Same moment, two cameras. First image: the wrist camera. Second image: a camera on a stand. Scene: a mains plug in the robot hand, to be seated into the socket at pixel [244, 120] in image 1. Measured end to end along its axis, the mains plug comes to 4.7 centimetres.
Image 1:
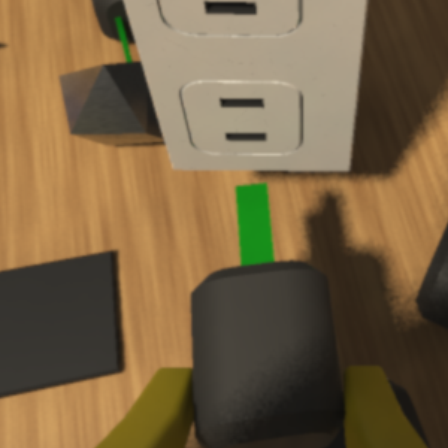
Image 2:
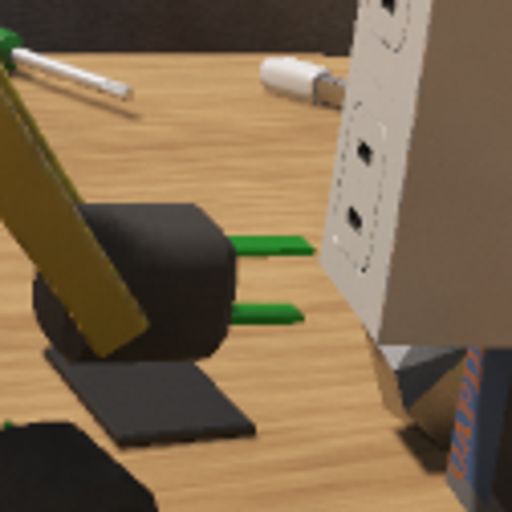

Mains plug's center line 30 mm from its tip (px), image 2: [146, 281]
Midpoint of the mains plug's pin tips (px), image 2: [304, 279]
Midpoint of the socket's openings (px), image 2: [359, 186]
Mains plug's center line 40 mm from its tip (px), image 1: [270, 404]
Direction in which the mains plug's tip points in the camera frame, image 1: [-0.15, -0.82, 0.55]
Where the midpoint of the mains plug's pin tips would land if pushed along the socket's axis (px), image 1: [255, 163]
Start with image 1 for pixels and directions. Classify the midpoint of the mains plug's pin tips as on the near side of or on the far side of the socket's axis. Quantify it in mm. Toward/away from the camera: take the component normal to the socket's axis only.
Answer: Far side, 17.5 mm
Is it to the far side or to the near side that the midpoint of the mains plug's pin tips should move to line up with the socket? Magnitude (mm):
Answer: Near side, 17.5 mm
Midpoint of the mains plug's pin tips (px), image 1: [252, 198]
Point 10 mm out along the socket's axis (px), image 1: [240, 167]
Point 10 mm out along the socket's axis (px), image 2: [306, 183]
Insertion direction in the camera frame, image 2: [0.94, 0.10, 0.32]
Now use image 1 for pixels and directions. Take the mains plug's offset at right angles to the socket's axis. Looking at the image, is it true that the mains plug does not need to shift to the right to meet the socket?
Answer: Yes
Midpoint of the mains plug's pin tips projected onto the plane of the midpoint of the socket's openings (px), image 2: [346, 281]
